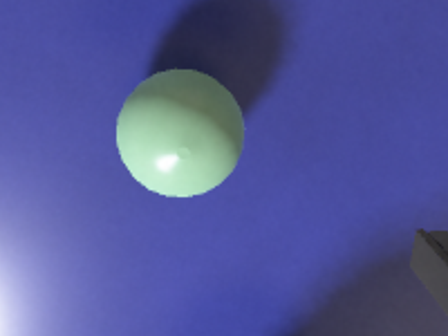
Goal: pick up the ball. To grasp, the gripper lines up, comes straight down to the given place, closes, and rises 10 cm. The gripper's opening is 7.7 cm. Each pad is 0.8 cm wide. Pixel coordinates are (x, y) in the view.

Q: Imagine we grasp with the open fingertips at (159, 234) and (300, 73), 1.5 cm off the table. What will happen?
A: A finger catches its edge, and pushes it aside.
